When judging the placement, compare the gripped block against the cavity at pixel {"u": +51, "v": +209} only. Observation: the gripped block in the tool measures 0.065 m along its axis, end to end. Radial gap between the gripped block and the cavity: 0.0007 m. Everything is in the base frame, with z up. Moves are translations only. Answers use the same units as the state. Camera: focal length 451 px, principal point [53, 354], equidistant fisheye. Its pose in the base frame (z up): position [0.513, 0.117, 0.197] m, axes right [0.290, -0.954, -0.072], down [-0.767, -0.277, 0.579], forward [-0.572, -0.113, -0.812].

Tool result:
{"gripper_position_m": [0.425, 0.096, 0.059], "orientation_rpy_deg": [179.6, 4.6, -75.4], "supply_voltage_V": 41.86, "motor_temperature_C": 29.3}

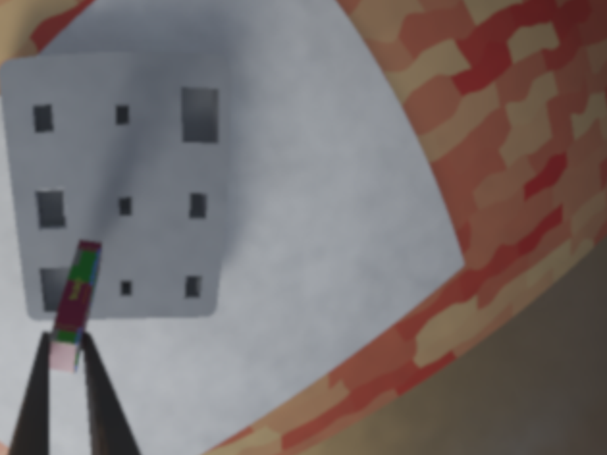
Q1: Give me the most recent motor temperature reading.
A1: 29.3 C
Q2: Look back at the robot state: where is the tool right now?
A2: [0.425, 0.096, 0.059]
